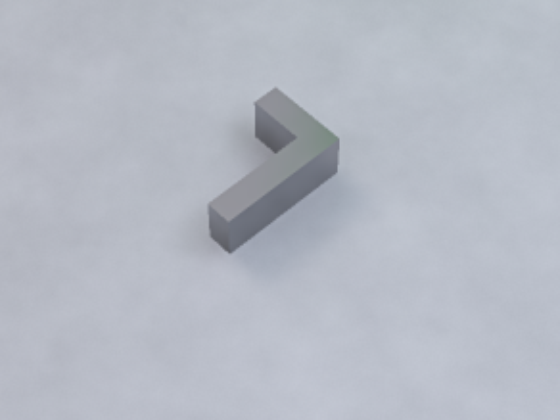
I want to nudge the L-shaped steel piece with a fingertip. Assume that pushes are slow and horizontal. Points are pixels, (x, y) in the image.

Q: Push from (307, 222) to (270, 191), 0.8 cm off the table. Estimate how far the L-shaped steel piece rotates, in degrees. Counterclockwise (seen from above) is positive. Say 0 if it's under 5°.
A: -18
